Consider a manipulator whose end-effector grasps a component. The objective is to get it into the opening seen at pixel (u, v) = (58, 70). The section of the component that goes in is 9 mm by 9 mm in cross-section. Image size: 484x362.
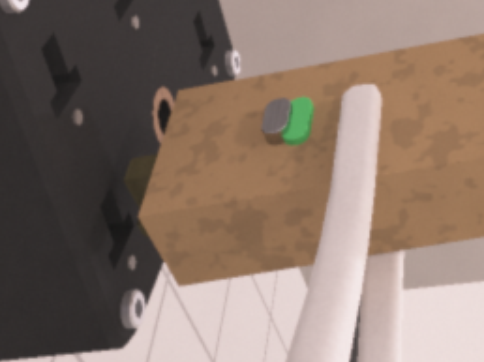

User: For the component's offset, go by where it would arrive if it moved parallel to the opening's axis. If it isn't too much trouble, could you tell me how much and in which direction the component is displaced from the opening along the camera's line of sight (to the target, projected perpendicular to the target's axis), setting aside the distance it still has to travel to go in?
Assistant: 14.1 mm away from the camera

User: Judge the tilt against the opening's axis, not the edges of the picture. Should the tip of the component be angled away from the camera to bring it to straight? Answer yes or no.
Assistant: no

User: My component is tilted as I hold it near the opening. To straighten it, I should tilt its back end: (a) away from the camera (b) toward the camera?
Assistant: a

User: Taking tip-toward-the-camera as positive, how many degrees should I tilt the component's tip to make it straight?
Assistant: 2 degrees

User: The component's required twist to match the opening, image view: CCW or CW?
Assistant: CW

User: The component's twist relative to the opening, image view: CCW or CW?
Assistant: CCW

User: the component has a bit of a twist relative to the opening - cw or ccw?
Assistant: ccw

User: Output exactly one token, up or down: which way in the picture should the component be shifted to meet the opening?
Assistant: up

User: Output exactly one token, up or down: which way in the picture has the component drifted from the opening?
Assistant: down

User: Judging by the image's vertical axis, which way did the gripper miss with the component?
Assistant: Down

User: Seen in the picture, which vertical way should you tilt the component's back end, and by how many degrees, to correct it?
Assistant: Down, 3°
